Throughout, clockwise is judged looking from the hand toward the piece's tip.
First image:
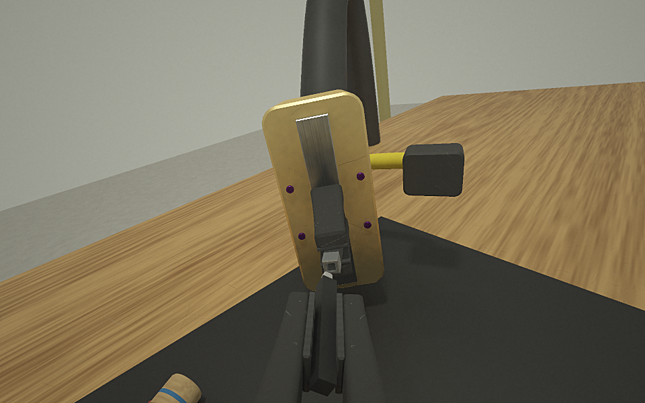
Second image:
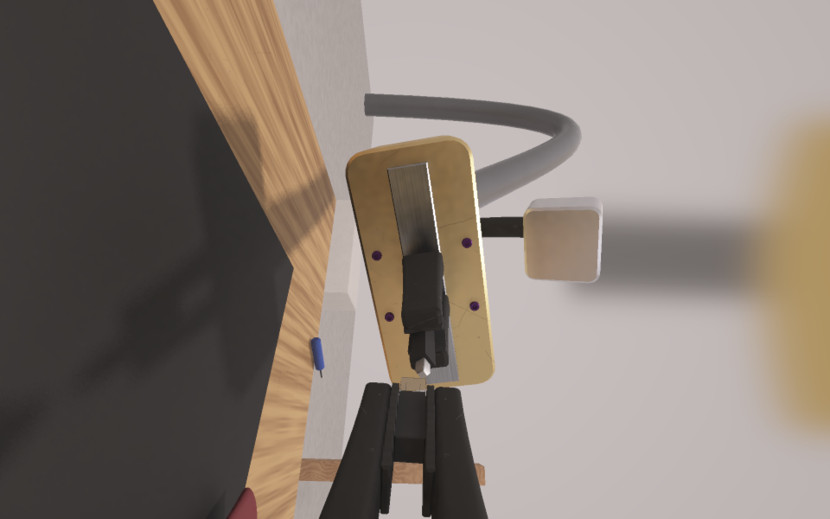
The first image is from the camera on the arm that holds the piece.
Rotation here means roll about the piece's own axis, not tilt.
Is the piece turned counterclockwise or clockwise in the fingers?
Clockwise

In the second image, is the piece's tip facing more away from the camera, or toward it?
Toward
